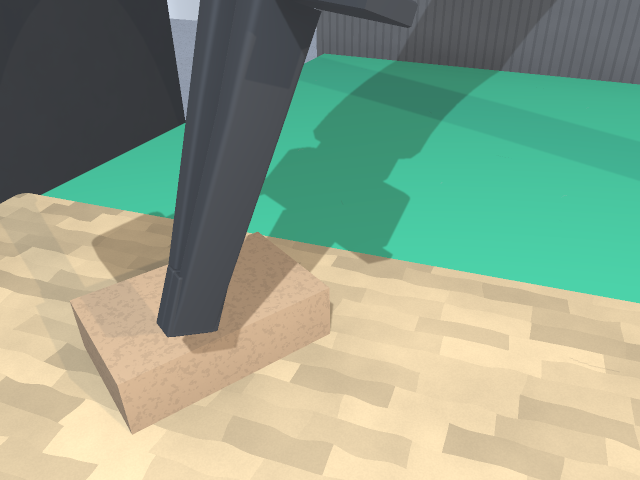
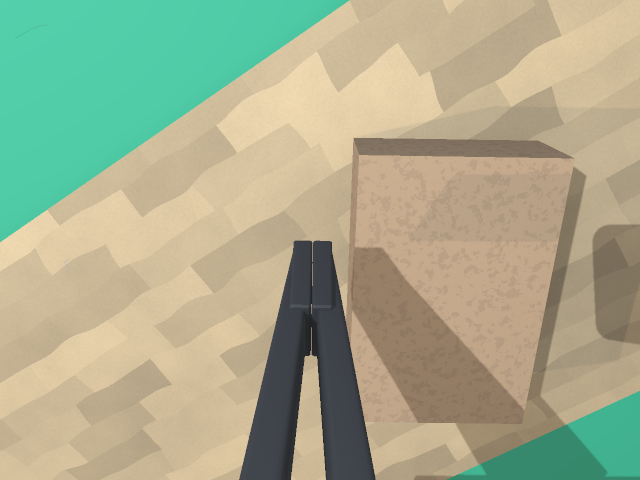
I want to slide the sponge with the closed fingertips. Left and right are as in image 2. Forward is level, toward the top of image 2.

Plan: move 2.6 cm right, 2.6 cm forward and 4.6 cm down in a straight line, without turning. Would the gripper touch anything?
Yes.
